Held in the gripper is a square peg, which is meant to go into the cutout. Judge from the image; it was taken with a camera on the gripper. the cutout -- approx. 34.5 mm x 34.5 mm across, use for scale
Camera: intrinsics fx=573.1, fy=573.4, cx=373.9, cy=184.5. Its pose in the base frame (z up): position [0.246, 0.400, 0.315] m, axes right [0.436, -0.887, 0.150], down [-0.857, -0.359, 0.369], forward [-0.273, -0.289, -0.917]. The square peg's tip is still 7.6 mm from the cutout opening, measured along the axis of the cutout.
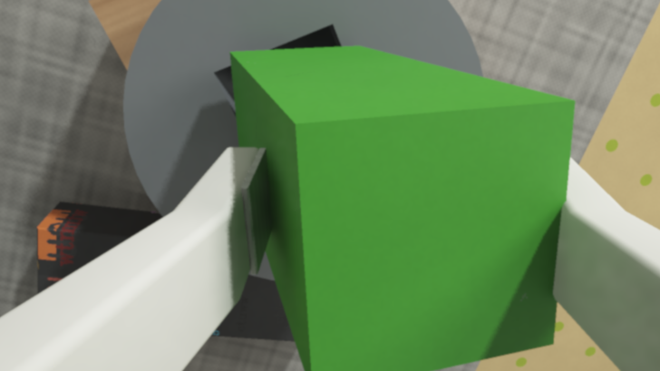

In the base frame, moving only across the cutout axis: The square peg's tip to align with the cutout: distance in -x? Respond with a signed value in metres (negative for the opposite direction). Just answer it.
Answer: 0.0001
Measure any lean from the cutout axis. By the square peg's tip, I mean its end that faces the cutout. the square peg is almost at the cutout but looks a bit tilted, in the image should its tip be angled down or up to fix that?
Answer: its tip should be angled up.
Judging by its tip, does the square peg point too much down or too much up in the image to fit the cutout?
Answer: down
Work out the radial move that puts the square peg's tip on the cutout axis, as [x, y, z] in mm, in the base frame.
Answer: [-0.1, 0.2, 0.0]
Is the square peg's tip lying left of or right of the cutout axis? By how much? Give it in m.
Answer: Right, 0.0002 m
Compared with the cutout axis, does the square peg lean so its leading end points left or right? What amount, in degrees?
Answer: Left, 9°
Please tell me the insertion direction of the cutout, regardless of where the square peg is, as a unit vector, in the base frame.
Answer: [0.00, 0.00, -1.00]
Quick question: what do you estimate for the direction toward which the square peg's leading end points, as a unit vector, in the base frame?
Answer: [-0.13, 0.11, -0.99]
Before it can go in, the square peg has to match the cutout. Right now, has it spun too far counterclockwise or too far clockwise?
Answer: clockwise
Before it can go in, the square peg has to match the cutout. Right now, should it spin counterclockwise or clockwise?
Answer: counterclockwise
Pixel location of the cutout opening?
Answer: (298, 106)
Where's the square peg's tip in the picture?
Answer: (300, 113)
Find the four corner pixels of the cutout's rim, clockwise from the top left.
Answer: (213, 72), (332, 23), (377, 137), (267, 182)
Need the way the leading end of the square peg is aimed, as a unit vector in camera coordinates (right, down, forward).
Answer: [-0.30, -0.29, 0.91]
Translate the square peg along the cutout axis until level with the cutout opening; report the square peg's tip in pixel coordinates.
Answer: (299, 106)
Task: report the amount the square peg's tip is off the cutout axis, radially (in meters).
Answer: 0.0002 m
